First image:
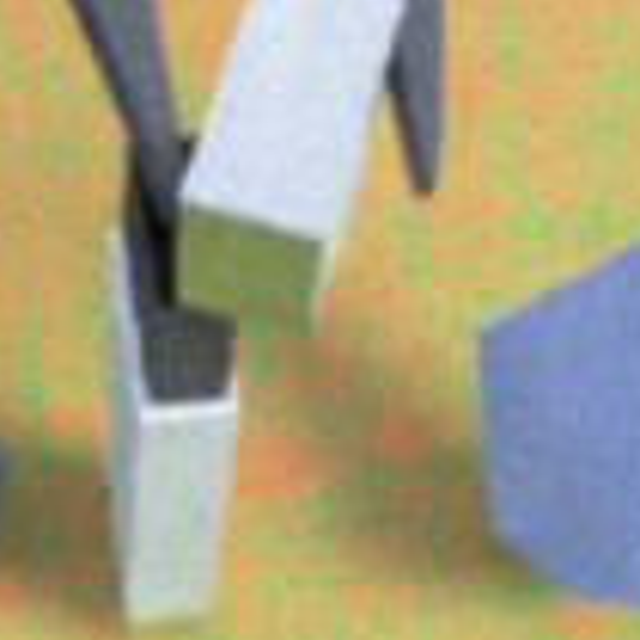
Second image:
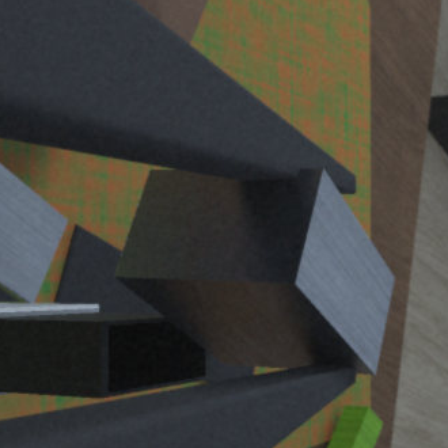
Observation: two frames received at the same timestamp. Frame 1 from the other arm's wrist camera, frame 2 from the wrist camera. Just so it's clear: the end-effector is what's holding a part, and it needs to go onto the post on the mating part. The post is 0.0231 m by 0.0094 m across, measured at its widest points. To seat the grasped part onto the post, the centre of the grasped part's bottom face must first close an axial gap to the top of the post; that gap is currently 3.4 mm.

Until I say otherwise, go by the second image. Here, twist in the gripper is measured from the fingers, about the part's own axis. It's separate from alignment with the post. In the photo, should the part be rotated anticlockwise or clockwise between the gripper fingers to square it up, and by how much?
It should be rotated 26° anticlockwise between the fingers.
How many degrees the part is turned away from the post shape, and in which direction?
26° clockwise
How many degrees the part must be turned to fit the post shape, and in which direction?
26° counterclockwise
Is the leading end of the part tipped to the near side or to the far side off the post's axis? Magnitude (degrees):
Near side, 3°
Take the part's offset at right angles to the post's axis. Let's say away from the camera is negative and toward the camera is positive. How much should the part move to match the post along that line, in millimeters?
+1 mm
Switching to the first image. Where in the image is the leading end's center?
(279, 208)
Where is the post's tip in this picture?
(181, 225)
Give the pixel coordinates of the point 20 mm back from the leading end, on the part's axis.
(291, 114)
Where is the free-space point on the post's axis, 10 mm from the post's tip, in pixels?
(185, 176)
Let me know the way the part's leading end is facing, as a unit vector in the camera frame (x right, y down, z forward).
[0.03, 0.34, 0.94]
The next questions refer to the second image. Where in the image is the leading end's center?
(187, 274)
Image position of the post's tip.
(161, 352)
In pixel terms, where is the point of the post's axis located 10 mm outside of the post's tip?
(224, 355)
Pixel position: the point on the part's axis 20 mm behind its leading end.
(324, 279)
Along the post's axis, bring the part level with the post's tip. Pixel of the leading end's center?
(167, 274)
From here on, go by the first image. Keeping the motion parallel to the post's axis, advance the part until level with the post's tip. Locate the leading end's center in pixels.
(276, 224)
